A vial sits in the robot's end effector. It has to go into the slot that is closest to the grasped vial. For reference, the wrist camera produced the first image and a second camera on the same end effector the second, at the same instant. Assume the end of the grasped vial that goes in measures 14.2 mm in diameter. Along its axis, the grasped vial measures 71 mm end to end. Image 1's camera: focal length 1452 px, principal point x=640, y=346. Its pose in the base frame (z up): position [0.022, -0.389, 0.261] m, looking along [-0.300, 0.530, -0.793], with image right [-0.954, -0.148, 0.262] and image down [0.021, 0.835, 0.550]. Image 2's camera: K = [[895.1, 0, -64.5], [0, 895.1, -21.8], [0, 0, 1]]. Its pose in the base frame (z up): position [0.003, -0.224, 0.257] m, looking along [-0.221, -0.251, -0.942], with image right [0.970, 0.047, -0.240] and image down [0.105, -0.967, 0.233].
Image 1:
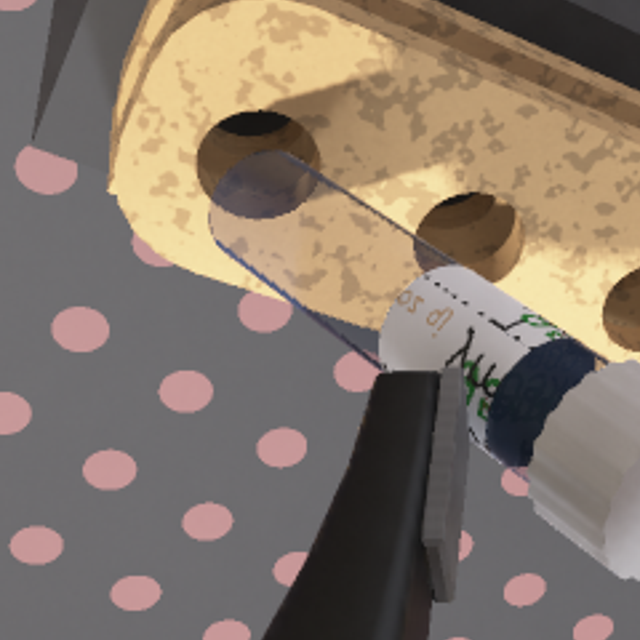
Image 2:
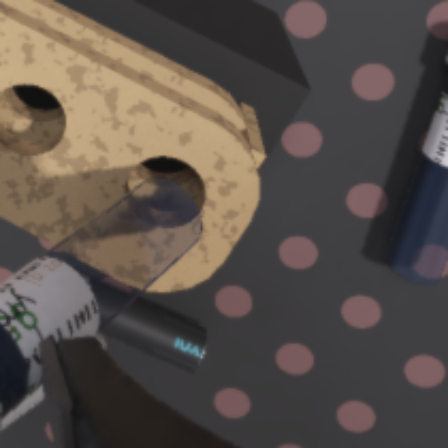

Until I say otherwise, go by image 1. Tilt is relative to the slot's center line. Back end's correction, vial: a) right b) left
b
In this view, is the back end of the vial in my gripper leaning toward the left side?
No
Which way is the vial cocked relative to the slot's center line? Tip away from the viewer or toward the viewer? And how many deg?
0°
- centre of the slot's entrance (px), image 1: x=259, y=165
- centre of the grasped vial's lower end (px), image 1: x=257, y=203
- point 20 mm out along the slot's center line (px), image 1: x=268, y=245
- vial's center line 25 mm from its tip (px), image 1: x=379, y=288
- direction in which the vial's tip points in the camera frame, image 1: [-0.69, -0.43, 0.59]
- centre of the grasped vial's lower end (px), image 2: x=168, y=212
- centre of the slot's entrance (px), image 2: x=164, y=192
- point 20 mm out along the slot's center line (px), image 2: x=165, y=245
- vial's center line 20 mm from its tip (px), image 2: x=110, y=259
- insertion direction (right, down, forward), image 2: [0.24, -0.23, 0.94]
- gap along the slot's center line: 8.9 mm
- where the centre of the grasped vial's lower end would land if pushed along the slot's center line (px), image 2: x=168, y=190
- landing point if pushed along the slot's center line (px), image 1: x=254, y=169
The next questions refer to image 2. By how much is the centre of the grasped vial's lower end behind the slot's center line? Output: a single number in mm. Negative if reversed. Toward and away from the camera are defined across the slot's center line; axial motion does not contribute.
-0.4
